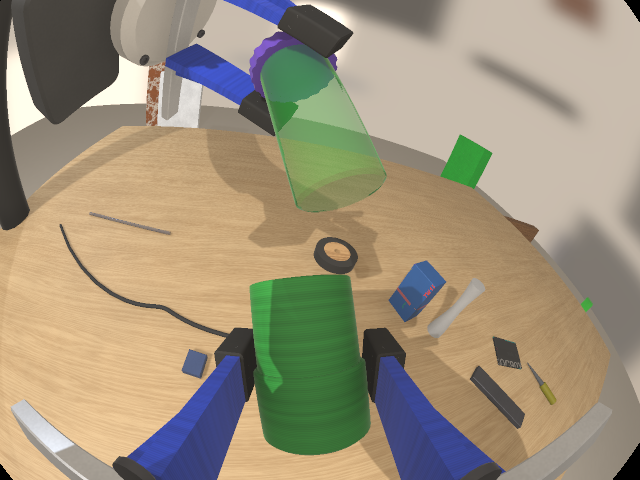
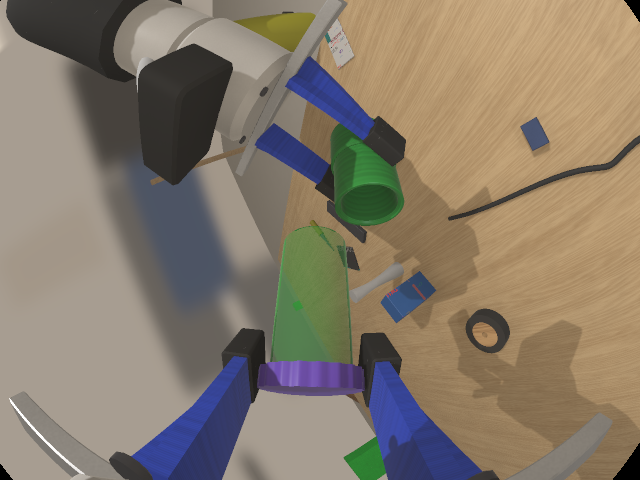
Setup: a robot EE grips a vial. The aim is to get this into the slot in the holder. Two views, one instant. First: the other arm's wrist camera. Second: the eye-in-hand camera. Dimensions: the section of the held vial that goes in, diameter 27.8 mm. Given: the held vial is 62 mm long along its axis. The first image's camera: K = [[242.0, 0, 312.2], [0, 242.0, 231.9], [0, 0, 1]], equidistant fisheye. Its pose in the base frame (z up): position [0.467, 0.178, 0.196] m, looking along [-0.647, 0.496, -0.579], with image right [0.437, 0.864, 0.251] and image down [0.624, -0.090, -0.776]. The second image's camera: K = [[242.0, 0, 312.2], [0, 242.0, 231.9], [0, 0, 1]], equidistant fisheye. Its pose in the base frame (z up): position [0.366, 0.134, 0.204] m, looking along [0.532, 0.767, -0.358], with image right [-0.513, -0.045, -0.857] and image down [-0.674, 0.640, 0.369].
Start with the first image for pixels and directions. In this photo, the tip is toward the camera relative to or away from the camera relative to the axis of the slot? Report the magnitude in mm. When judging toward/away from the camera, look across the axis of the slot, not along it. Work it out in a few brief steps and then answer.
The first image: tip at [342, 195], slot at [299, 282]
The second image: tip at [314, 246], slot at [369, 207]
Let g be the gap along the axis, d the offset away from the first image's camera, and s the offset to the right in the first image
s ≈ 16.8 mm
In the first image it looks 23.3 mm out along the axis: 0.99 g - 0.11 d + 0.01 s = 23.3
In the second image it looks -26.5 mm across the axis (right is positive): 0.67 d - 0.74 s = -26.5
Solving: g = 21.0 mm, d = -21.0 mm
=> Toward, 21.0 mm

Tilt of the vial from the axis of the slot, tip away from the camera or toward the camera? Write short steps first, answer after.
Tip at [342, 195]
50 mm back along its center line: [298, 80]
If it were straight, that would be at [320, 85]
The difference has a component of 9.5 px toward the camera
At about 1.93 px/mm, that's 9.5 / 1.93 = 4.9 mm
Its tail end leans asin(4.9 / 50) = 6° that way, so its tip points away from the camera
=> Away

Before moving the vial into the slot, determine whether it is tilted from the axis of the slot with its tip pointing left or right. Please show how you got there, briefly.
Tip at [342, 195]
50 mm back along its center line: [298, 80]
If it were straight, that would be at [320, 85]
The difference has a component of 21.8 px left
At about 2.58 px/mm, that's 21.8 / 2.58 = 8.4 mm
Its tail end leans asin(8.4 / 50) = 10° that way, so its tip points right
=> Right
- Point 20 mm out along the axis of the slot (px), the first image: [294, 228]
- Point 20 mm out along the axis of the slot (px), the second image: [374, 242]
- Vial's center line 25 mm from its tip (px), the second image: [313, 295]
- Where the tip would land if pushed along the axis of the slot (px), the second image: [315, 208]
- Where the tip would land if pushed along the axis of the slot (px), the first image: [354, 267]
